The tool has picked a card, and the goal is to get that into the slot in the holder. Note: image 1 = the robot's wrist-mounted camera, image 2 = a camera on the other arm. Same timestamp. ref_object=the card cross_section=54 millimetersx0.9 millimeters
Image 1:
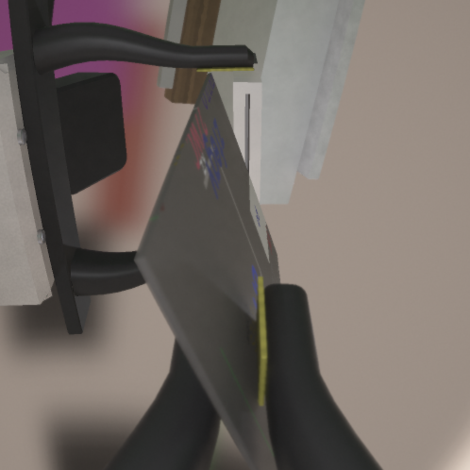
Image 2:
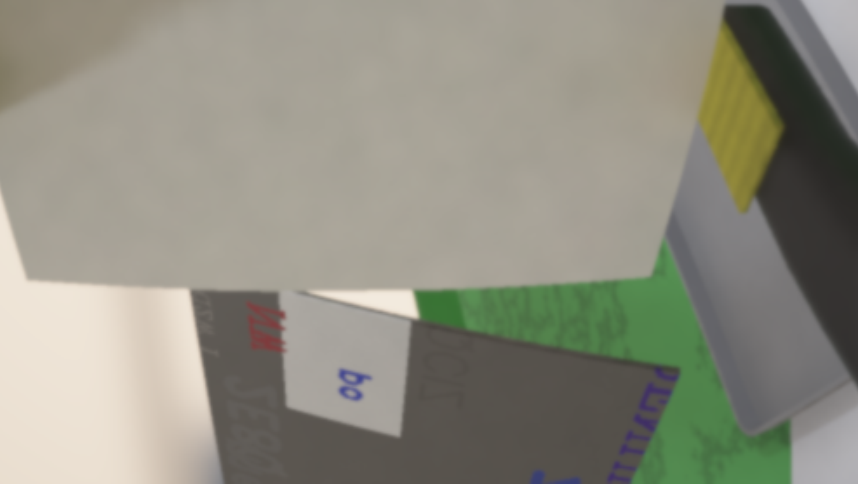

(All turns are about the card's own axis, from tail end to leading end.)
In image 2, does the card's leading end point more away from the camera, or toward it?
toward

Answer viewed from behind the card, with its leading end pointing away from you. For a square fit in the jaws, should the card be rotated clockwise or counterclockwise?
clockwise

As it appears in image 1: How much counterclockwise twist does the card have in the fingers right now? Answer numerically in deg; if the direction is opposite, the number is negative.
19

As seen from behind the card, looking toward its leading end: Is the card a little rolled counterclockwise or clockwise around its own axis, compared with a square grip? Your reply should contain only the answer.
counterclockwise

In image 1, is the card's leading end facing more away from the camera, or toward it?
away
